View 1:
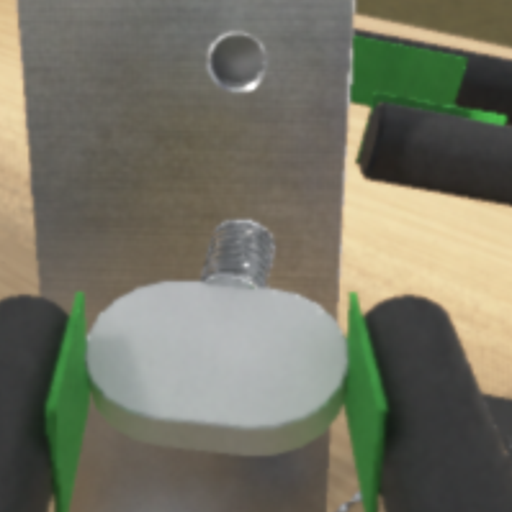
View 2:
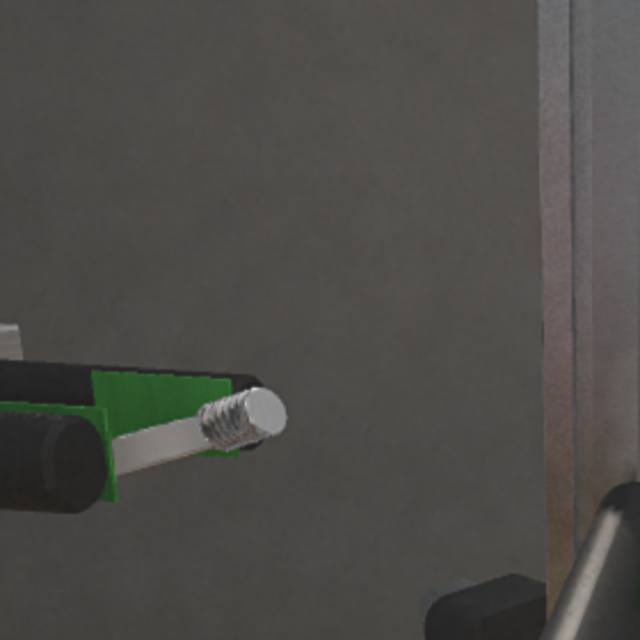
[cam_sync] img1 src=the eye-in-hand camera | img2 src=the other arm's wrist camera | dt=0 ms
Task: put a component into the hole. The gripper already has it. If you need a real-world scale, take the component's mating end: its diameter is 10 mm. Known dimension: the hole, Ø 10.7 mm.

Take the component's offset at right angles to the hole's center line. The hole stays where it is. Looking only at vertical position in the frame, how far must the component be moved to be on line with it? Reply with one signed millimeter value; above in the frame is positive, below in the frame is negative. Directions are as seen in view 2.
+12.1 mm
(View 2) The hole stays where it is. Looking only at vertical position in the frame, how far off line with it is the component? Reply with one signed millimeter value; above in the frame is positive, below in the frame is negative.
-12.1 mm
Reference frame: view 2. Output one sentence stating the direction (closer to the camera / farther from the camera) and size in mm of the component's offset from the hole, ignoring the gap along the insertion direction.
The component is 1.4 mm closer to the camera.
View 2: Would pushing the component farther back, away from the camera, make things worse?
No
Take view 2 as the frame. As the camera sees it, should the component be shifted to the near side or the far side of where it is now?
the far side
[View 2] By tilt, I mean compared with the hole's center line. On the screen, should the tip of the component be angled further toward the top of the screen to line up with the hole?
No
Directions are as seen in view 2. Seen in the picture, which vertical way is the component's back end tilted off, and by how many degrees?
Down, 19°
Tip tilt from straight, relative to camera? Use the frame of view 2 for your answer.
11° toward the camera.
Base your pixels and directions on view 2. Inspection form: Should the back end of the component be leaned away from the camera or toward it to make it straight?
The back end should be leaned 11° toward the camera.
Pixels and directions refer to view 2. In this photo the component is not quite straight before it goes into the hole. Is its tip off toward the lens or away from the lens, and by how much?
Toward the lens, 11°
